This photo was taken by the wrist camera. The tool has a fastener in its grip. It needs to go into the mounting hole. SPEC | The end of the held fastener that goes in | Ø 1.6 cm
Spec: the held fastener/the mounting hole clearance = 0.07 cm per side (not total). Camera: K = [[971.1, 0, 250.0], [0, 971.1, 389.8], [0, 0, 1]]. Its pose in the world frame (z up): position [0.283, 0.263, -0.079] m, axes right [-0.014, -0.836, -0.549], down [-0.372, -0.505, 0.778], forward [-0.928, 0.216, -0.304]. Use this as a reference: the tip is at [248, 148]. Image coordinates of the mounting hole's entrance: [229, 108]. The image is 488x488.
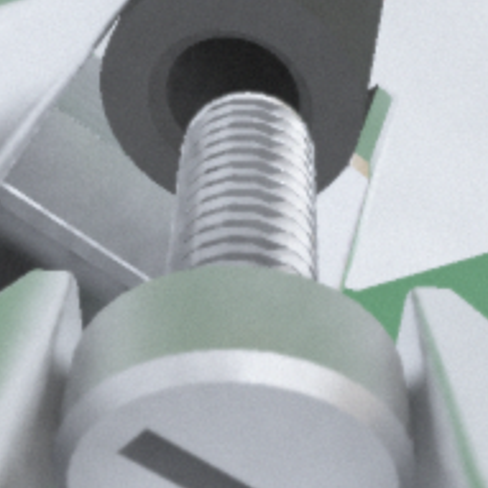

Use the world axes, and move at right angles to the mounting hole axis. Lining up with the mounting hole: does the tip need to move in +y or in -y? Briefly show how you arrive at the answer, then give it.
Move right ≈ -3.6 mm, along [-0.21, -0.92, -0.32]
Move away from the camera ≈ 0.7 mm, along [-0.93, 0.08, 0.37]
y: -3.6 × -0.92 + 0.7 × 0.08 = 3.4 mm
Answer: +y
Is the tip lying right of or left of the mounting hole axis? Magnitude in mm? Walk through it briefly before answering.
Tip at [248, 148], mounting hole at [229, 108]
Gap along the axis ≈ 7.5 mm
Pushed straight in, it lands at [258, 113]
Its miss has a component of 28.9 px right
Scale that way ≈ 8.01 px/mm
Offset = 28.9 / 8.01 = 3.6 mm
Answer: right, 3.6 mm
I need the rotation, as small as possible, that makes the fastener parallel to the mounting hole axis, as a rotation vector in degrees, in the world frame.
[-8, -5, 1]
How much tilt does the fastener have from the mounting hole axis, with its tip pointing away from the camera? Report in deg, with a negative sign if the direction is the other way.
6
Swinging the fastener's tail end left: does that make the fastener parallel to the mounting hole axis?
yes
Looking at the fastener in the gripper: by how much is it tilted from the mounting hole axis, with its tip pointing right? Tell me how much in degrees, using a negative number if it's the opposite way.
-7
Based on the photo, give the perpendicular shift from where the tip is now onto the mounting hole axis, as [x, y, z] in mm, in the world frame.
[0.1, 3.4, 1.4]
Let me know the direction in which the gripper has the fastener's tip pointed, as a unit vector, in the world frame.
[-0.38, 0.49, -0.78]
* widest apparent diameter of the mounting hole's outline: 139 px
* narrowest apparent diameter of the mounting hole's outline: 116 px
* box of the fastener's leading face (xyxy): [188, 93, 307, 198]
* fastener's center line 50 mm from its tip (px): [234, 470]
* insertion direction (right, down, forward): [0.17, -0.75, 0.63]
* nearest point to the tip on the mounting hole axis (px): [218, 143]
